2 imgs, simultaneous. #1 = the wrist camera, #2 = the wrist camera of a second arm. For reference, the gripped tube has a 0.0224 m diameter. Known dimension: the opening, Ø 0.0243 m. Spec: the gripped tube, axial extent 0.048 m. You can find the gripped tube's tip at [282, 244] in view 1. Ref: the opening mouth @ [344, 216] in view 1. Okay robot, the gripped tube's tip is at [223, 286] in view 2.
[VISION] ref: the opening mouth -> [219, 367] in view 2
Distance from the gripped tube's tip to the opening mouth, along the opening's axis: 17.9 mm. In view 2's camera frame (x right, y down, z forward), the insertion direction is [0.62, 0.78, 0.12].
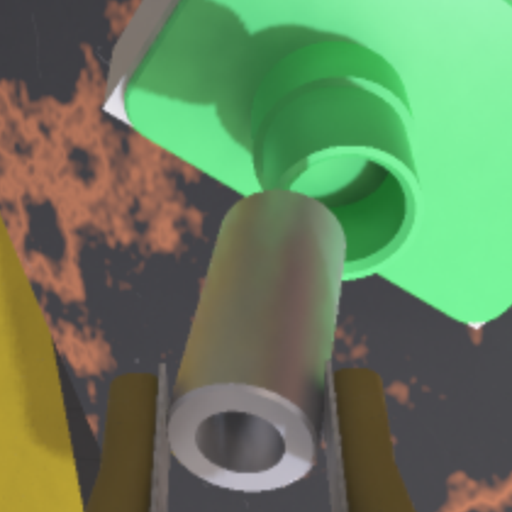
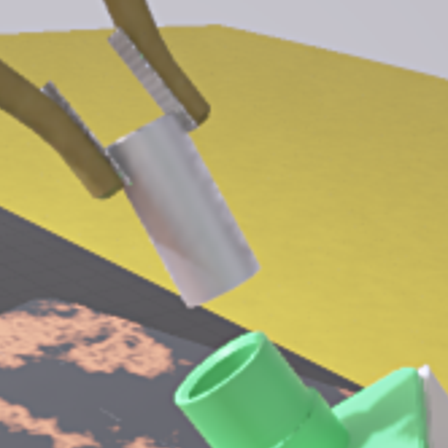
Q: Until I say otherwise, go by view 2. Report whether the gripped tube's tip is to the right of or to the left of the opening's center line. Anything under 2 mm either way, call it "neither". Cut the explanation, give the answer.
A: Right
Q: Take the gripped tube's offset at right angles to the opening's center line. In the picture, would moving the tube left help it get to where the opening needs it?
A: Yes
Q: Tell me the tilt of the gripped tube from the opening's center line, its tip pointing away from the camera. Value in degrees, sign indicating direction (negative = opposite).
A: -3
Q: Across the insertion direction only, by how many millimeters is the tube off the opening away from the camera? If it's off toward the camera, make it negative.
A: -3 mm
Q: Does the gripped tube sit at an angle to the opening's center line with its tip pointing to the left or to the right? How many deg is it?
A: Left, 9°
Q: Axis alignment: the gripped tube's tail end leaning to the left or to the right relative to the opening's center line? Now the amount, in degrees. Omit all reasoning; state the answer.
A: Right, 9°
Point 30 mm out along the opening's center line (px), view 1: [359, 316]
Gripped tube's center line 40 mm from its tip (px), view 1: [248, 404]
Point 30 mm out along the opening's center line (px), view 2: [153, 282]
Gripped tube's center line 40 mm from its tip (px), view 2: [152, 155]
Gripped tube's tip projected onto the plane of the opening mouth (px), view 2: [263, 337]
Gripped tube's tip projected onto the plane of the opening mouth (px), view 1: [278, 188]
